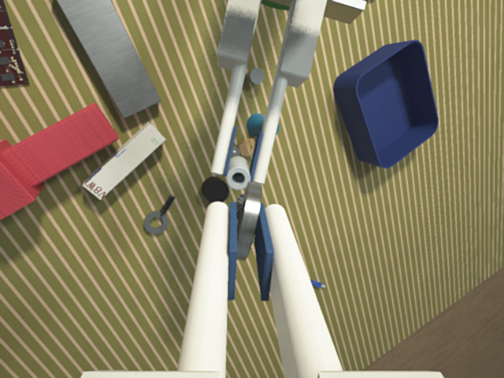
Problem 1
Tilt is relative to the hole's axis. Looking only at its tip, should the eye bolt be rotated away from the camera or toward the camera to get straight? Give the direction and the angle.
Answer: Toward the camera, 9°
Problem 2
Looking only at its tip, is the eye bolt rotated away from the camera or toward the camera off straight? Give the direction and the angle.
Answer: Away from the camera, 9°
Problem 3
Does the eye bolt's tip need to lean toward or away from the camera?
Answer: It needs to lean toward the camera.
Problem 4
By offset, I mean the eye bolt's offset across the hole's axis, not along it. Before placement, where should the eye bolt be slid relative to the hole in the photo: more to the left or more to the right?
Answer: It should be slid more to the left.
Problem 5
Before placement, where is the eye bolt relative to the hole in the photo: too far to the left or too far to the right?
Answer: It's too far to the right.
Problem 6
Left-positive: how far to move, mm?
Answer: 2.3 mm
